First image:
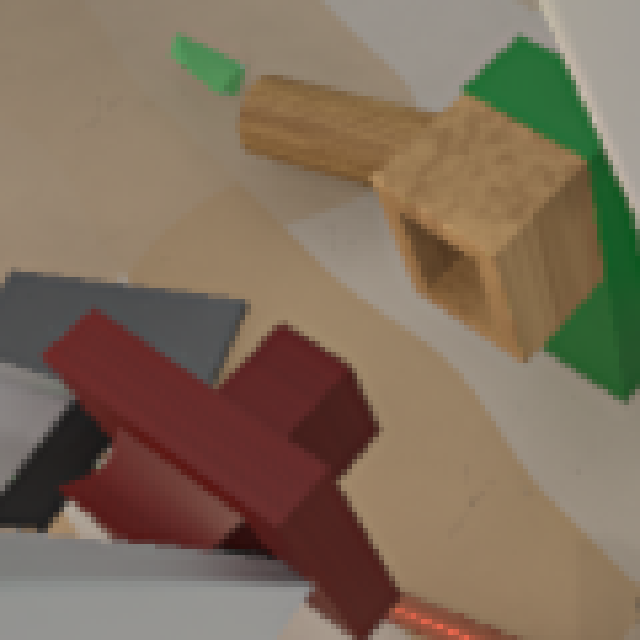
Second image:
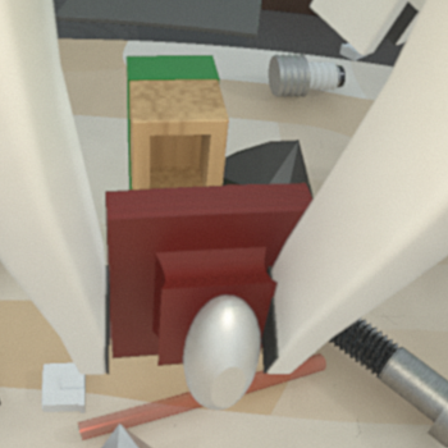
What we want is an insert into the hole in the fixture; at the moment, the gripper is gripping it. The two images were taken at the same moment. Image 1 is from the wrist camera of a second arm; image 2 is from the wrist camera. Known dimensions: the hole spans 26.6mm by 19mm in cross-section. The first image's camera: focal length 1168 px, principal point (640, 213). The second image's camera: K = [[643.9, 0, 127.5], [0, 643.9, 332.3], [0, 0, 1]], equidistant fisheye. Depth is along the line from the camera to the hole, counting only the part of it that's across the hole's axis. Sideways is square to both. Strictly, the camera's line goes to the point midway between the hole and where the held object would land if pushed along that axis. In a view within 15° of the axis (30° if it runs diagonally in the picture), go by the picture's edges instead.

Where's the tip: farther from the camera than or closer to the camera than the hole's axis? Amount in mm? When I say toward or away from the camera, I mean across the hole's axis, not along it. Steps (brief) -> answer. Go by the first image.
The first image: tip at (334, 376), hole at (450, 276)
The second image: tip at (189, 217), hole at (179, 168)
Let g be the gap along the axis, d the offset away from the first image's camera, and s the offset to the right in the first image
s ≈ -2.1 mm
In the first image it looks 25.9 mm out along the axis: 0.95 g + 0.31 d = 25.9
In the second image it looks 0.8 mm across the axis (right is positive): -0.65 d + 0.76 s = 0.8
Solving: g = 28.5 mm, d = -3.7 mm
=> closer, 3.7 mm

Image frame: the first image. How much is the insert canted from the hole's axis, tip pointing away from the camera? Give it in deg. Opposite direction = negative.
3

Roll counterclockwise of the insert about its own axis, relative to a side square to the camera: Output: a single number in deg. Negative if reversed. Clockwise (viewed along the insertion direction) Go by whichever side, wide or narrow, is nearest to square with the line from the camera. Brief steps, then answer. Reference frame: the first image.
Across its tip, its midline runs from (302, 356) to (366, 397)
Square to the camera, that would run from (301, 348) to (367, 405)
So it's rolled about 31° counterclockwise
=> 31

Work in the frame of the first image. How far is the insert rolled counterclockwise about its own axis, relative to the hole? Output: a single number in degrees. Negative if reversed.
-1

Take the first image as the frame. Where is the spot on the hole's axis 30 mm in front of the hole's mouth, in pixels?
(334, 394)

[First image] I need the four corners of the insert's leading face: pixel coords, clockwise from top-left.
(285, 322), (351, 365), (380, 427), (319, 387)

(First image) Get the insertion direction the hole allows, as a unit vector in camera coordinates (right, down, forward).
[0.60, -0.66, 0.45]

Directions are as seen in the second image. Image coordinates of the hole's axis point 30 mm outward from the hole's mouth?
(188, 232)

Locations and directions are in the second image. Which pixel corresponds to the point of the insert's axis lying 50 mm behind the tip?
(221, 358)

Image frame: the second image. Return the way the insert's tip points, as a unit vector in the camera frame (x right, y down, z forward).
[-0.09, -0.78, 0.62]

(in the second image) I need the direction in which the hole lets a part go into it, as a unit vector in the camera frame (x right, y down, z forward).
[-0.03, -0.79, 0.61]

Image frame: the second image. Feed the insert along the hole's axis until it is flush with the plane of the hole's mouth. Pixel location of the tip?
(180, 157)

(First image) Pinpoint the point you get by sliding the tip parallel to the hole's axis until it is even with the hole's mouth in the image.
(446, 263)
